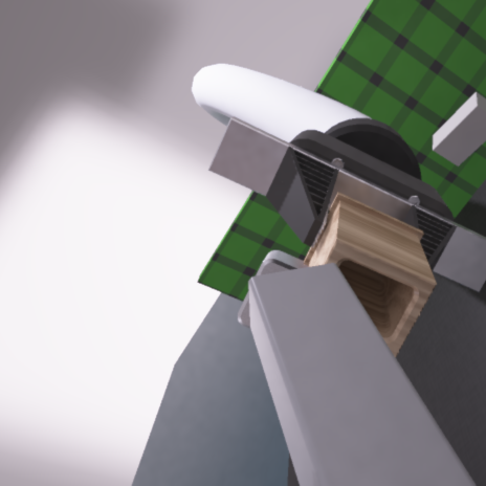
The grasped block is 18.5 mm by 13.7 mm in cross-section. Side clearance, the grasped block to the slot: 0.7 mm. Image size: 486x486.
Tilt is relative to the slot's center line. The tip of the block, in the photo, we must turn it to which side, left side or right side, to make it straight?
right
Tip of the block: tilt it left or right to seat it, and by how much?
Right by 22°
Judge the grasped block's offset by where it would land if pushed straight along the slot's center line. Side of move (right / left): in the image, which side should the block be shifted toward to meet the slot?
Right
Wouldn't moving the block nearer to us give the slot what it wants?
No
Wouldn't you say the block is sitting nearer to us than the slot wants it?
Yes
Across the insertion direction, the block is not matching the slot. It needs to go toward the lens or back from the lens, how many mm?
Back from the lens, 5.6 mm.
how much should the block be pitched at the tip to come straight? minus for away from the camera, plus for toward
-11°
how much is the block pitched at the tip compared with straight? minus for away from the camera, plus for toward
+11°
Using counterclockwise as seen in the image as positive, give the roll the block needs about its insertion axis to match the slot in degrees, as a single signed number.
-24
